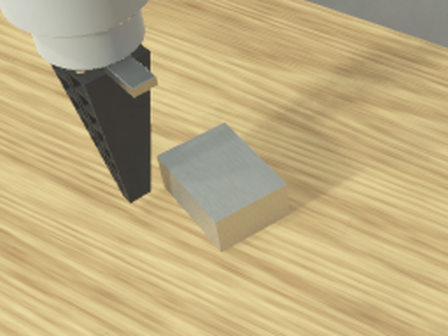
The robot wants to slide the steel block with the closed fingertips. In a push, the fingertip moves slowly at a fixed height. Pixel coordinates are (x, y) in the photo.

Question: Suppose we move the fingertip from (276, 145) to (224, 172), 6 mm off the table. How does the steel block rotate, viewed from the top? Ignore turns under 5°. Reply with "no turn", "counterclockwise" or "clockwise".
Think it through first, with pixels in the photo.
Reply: In the photo, it goes mostly left.
The center of mass is at (223, 185). Projected to the push's height, it's at (224, 193).
The push's line passes above the center of mass.
Pushing left, above the center of mass, turns it counterclockwise.
Answer: counterclockwise
